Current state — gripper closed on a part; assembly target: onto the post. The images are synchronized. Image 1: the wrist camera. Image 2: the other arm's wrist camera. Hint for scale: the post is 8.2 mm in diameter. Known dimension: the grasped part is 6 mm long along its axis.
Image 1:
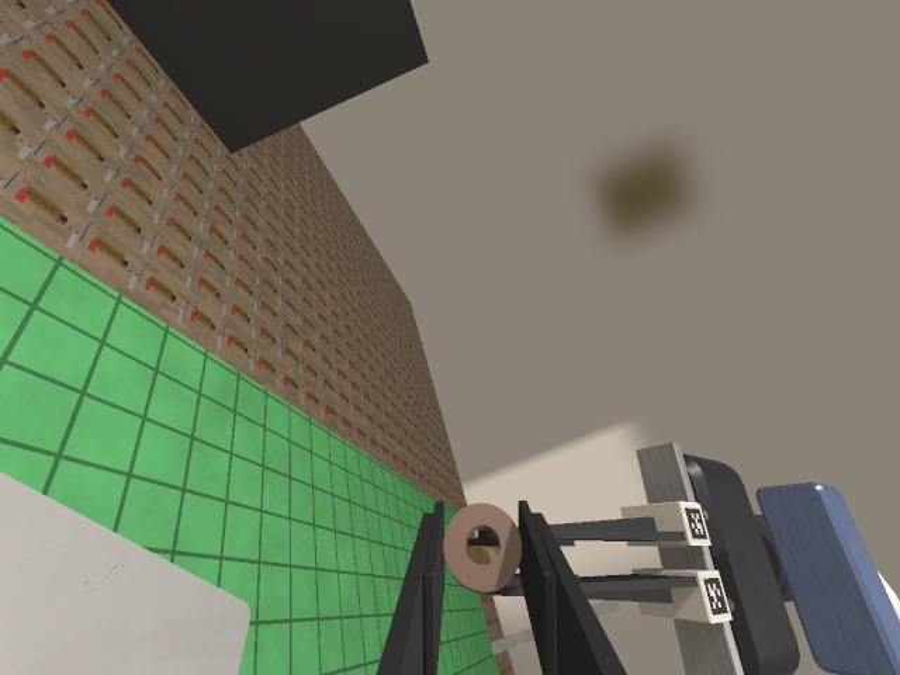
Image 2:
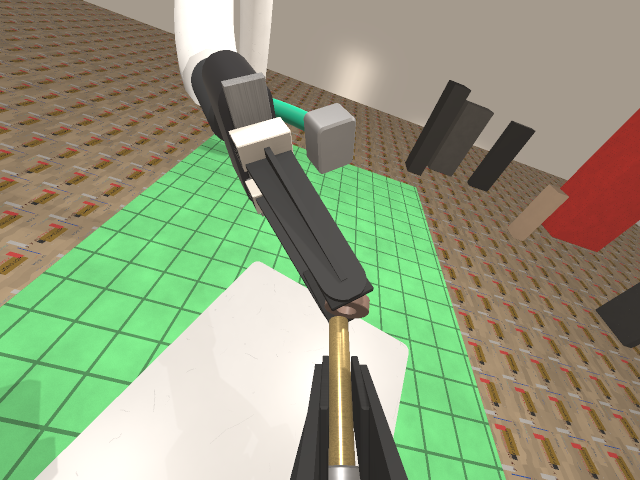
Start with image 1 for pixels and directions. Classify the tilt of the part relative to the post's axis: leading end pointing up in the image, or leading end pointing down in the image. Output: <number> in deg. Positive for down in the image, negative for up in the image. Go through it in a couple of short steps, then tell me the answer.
Leading end at [481, 548]
10 mm back along its center line: [483, 540]
If it were straight, that would be at [476, 548]
The difference has a component of 7.4 px up in the image
At about 4.77 px/mm, that's 7.4 / 4.77 = 1.6 mm
Its tail end leans asin(1.6 / 10) = 9° that way, so its leading end points down in the image
Final answer: 9

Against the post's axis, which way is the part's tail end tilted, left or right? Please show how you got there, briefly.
Leading end at [481, 548]
10 mm back along its center line: [483, 540]
If it were straight, that would be at [476, 548]
The difference has a component of 6.7 px right
At about 4.14 px/mm, that's 6.7 / 4.14 = 1.6 mm
Its tail end leans asin(1.6 / 10) = 9° that way, so its leading end points left
Final answer: Right

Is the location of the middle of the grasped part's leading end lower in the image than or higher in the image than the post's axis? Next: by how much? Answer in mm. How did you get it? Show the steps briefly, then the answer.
Leading end at [481, 548], post at [474, 563]
Gap along the axis ≈ 3.6 mm
Pushed straight on, it lands at [483, 548]
Its miss has a component of 14.6 px up in the image
Scale that way ≈ 4.33 px/mm
Offset = 14.6 / 4.33 = 3.4 mm
Final answer: Higher, 3.4 mm

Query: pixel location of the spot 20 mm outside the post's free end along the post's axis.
[460, 565]

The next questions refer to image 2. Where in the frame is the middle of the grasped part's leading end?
[346, 310]

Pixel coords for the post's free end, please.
[338, 321]

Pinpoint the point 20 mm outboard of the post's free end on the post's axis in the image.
[337, 283]

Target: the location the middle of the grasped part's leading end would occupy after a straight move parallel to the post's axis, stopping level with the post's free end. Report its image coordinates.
[346, 318]

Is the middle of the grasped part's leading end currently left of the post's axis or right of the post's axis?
Right

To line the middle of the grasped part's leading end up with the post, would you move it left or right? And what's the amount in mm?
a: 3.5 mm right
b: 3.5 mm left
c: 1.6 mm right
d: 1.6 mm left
b
